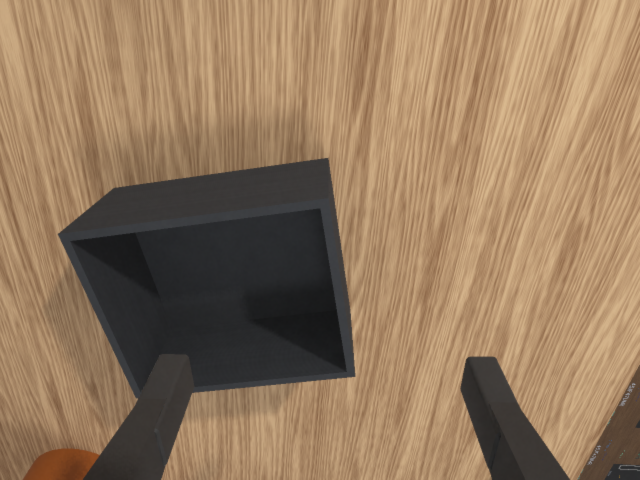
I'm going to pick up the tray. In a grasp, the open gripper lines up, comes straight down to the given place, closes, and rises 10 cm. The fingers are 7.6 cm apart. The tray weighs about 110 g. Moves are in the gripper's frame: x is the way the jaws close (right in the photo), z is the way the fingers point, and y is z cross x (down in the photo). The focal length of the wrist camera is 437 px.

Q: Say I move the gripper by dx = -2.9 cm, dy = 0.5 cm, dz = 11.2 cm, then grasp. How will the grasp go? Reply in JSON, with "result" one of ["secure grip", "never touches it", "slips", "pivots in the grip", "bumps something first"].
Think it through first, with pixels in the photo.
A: Open fingertips: (196, 220) and (343, 221)
Their height above the table: 2.1 cm
Way in: clear.
The fingers overlap it by 3.5 cm from their tips.
Width at the pads: 0.6 cm
Once gripped, the pads press on it head-on.
Weight: about 110 g
Center of mass: (233, 273), 6.2 cm horizontally from the middle of where it's gripped
The pads can hold that.
Answer: {"result": "secure grip"}
